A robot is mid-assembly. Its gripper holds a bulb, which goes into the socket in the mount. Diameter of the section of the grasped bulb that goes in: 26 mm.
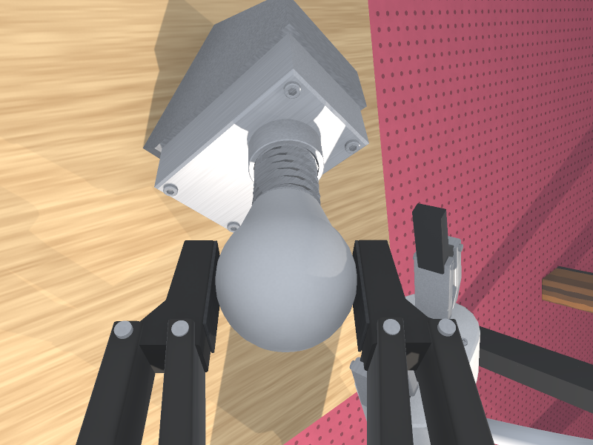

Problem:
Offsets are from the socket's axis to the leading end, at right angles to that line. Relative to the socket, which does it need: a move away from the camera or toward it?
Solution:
away
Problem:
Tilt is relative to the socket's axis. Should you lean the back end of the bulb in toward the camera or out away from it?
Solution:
away
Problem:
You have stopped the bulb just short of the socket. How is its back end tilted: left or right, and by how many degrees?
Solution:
Left, 2.7°
